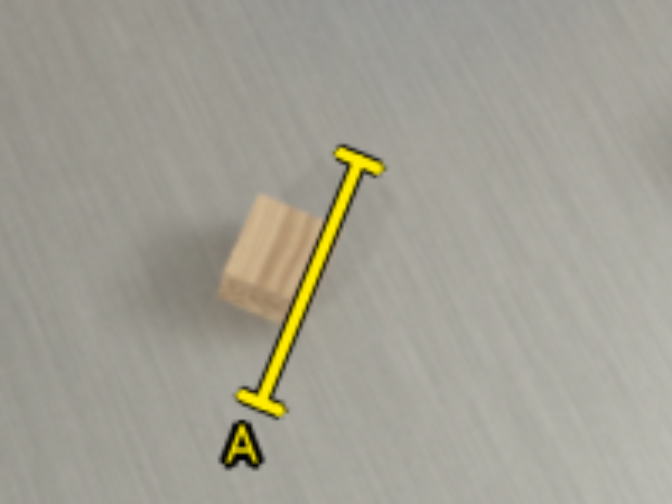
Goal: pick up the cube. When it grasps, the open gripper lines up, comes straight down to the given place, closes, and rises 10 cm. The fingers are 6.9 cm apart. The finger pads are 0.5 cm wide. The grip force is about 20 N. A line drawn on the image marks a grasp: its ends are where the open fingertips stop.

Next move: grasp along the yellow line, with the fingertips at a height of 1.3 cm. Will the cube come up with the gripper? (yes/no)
yes
